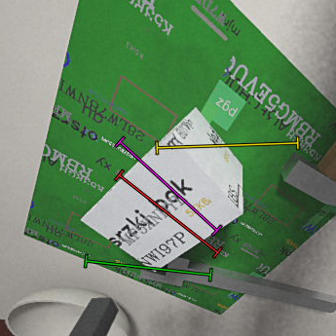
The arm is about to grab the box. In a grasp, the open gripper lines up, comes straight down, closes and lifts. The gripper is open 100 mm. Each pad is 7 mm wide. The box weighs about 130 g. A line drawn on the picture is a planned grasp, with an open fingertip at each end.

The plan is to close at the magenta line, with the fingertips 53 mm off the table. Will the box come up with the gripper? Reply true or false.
true
